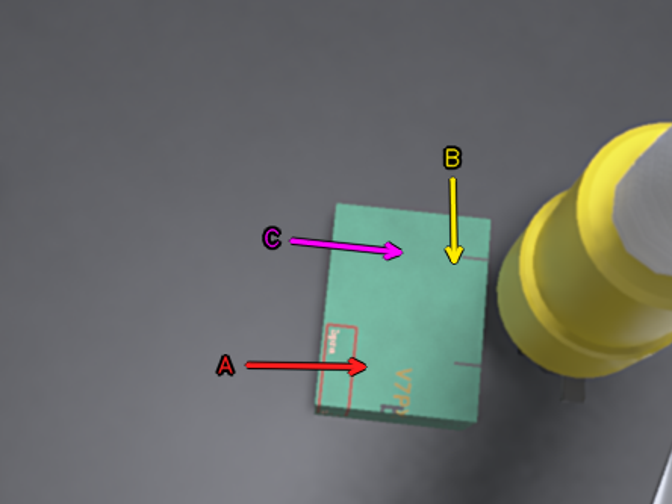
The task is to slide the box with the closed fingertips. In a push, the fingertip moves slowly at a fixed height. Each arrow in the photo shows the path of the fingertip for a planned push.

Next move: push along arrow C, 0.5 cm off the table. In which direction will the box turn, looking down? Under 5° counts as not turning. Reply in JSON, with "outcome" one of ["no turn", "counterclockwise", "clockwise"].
{"outcome": "clockwise"}
